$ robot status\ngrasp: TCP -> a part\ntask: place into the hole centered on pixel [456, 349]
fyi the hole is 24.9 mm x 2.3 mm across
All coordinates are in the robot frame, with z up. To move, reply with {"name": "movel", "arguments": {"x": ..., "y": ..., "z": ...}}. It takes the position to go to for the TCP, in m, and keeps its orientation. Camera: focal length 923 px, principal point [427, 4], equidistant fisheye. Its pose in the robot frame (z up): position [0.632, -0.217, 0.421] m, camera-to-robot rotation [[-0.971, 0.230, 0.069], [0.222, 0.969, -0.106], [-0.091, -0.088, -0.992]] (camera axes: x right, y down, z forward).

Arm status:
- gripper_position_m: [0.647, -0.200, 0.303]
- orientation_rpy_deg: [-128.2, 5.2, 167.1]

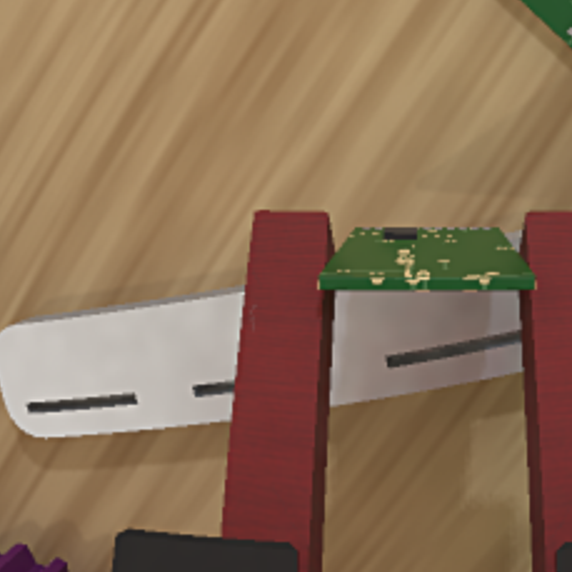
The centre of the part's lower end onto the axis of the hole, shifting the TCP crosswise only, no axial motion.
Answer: {"name": "movel", "arguments": {"x": 0.647, "y": -0.178, "z": 0.303}}
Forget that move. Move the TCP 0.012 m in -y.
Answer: {"name": "movel", "arguments": {"x": 0.647, "y": -0.212, "z": 0.303}}
